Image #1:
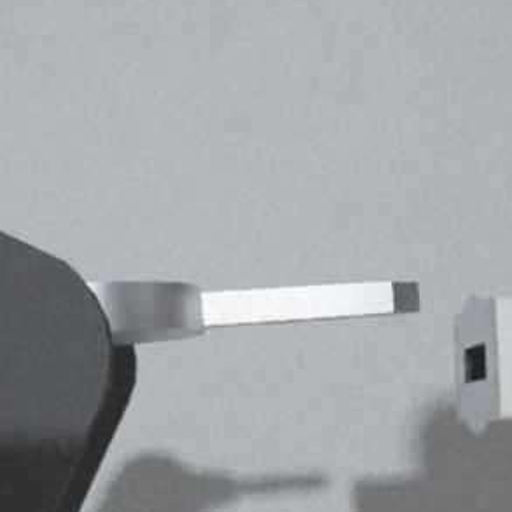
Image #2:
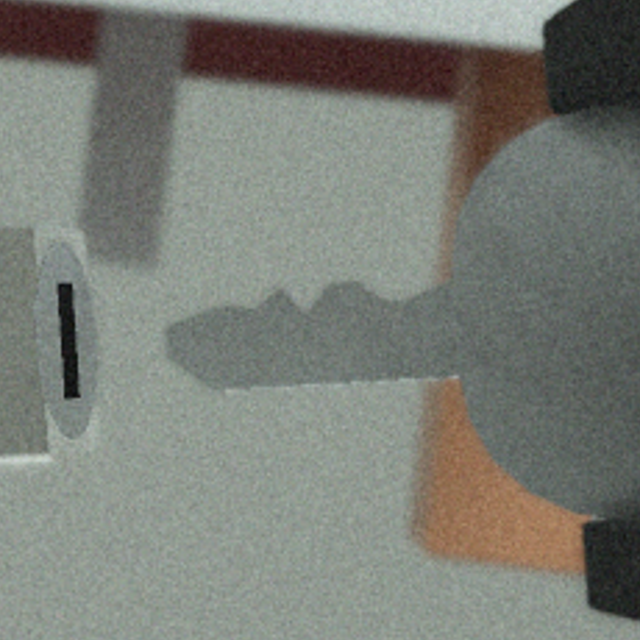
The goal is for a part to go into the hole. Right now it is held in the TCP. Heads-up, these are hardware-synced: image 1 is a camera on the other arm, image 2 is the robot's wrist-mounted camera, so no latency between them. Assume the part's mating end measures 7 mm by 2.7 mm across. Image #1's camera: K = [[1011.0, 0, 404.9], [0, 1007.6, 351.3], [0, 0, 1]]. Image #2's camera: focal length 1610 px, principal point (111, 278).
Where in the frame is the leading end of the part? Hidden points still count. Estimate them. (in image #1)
(416, 297)
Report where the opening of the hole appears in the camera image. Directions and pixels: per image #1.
(475, 363)
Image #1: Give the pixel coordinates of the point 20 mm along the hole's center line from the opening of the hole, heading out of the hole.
(258, 369)
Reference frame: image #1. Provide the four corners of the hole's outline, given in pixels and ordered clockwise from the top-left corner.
(463, 349), (485, 342), (487, 378), (465, 383)
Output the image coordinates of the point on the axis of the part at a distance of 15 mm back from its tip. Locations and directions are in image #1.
(252, 308)
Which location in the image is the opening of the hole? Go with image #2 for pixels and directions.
(67, 340)
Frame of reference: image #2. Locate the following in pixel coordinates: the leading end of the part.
(171, 342)
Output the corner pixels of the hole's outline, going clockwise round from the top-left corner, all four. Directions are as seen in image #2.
(56, 281), (71, 282), (79, 397), (63, 399)
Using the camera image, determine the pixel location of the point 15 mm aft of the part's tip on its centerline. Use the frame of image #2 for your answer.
(391, 327)
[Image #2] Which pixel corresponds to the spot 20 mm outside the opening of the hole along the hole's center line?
(374, 318)
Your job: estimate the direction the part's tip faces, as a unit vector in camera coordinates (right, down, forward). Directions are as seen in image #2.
[-0.94, 0.08, 0.33]
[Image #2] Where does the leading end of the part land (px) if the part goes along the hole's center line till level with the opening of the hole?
(96, 347)
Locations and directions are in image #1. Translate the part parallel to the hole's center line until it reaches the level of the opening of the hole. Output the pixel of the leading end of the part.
(473, 297)
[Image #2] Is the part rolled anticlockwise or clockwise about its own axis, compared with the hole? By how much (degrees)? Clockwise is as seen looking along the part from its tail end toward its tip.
3° clockwise
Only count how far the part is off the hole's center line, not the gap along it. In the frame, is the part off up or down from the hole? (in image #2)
down
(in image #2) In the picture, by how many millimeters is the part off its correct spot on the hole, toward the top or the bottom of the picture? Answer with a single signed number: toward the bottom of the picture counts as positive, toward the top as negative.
+0.6 mm
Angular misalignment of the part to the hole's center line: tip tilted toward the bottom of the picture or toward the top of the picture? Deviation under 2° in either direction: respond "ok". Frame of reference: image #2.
ok
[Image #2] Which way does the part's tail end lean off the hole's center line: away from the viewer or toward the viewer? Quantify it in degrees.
3° toward
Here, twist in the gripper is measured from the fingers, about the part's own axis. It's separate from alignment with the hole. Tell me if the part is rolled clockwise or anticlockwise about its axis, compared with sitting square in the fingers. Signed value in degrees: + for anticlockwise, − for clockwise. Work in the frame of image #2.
0
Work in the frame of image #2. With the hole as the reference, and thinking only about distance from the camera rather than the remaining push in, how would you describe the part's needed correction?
Closer to the camera
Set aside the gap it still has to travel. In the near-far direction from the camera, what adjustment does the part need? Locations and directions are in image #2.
Move it nearer the camera.
